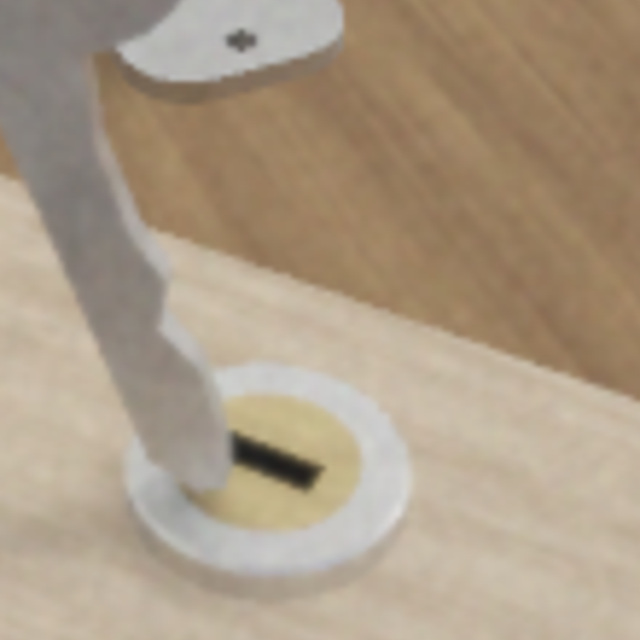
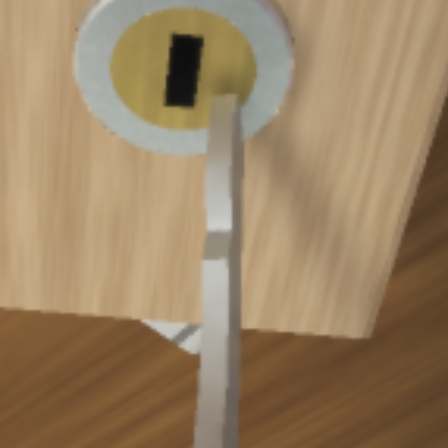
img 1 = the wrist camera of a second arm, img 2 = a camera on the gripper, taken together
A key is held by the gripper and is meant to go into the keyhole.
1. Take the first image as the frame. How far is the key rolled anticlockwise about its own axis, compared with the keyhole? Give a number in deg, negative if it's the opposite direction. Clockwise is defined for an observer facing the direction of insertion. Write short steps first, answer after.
Across its tip, its midline runs from [199, 480] to [228, 476]
Matched to the keyhole, that would run from [201, 477] to [227, 480]
So it's rolled about 18° anticlockwise
Answer: 18
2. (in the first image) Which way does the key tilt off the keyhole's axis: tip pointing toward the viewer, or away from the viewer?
toward
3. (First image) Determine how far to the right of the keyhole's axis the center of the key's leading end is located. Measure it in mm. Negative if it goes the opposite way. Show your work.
Tip at [214, 478], keyhole at [267, 460]
Gap along the axis ≈ 1.1 mm
Pushed straight in, it lands at [214, 489]
Its miss has a component of 52.3 px to the left
Scale that way ≈ 14.72 px/mm
Offset = 52.3 / 14.72 = 3.6 mm
Answer: -3.6
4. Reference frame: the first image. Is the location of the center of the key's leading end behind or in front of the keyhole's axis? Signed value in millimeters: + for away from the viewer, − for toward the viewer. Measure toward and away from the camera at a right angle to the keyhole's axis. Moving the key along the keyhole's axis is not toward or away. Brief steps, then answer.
The first image: tip at [214, 478], keyhole at [267, 460]
The second image: tip at [226, 101], keyhole at [183, 71]
Let g be the gap along the axis, d the offset away from the first image's camera, and s the offset to the right in the first image
s ≈ -3.6 mm
In the first image it looks -1.3 mm out along the axis: 0.68 g + 0.74 d + 0.01 s = -1.3
In the second image it looks 3.9 mm across the axis (right is positive): -0.93 d - 0.38 s = 3.9
Solving: g = 1.1 mm, d = -2.7 mm
Answer: -2.7
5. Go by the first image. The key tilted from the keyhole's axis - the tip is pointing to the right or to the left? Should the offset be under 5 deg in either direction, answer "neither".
right
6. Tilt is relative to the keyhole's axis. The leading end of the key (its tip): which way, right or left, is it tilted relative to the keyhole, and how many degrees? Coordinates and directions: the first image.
Right, 19°
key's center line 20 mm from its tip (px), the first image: [112, 240]
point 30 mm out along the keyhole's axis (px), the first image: [278, 117]
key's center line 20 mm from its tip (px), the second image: [220, 307]
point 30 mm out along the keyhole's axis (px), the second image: [174, 316]
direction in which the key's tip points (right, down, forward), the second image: [0.04, -0.89, 0.45]
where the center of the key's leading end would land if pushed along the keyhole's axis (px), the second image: [226, 94]
